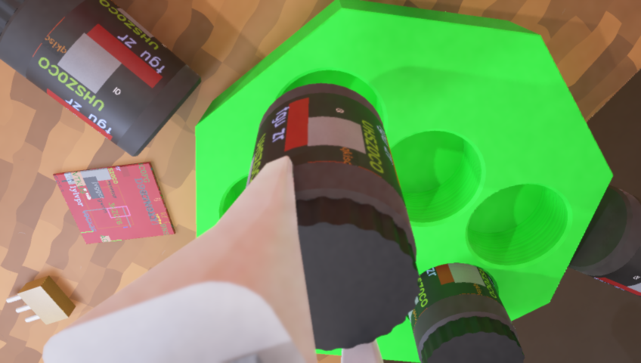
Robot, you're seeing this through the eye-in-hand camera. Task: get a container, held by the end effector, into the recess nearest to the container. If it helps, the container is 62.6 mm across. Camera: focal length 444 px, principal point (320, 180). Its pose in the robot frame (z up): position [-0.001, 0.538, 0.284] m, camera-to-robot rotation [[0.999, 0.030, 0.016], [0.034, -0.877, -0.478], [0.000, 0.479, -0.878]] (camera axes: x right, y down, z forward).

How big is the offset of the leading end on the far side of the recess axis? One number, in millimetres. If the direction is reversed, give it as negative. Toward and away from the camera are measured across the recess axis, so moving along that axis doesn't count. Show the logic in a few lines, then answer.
Leading end at (321, 141), recess at (328, 126)
Gap along the axis ≈ 35.9 mm
Pushed straight in, it lands at (321, 115)
Its miss has a component of 11.1 px nearer to the camera
Scale that way ≈ 1.66 px/mm
Offset = 11.1 / 1.66 = 6.7 mm
Answer: -6.7
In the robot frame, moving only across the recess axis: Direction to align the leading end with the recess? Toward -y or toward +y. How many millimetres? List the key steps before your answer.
Move to the right ≈ 4.1 mm, along [1.00, 0.06, 0.00]
Move further from the camera ≈ 6.7 mm, along [0.06, -1.00, 0.00]
y: 4.1 × 0.06 + 6.7 × -1.0 = -6.5 mm
Answer: 6.5 mm -y
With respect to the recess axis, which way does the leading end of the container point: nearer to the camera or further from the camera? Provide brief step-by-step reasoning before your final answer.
If it were straight, the container would be seen about 24° from end-on
It's seen about 30° from end-on
Its rear end leans 30 - 24 = 6° further from the camera, so its leading end points nearer to the camera
Answer: nearer
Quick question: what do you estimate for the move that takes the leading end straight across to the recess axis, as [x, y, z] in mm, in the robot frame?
[4.5, -6.4, 0.0]
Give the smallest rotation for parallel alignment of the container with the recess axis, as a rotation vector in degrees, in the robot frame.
[-6, -1, 0]
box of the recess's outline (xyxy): [272, 71, 384, 175]
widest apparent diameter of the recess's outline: 112 px
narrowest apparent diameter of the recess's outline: 104 px
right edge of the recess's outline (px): (384, 125)
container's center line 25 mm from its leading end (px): (322, 169)
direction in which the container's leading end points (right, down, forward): [-0.01, -0.57, 0.82]
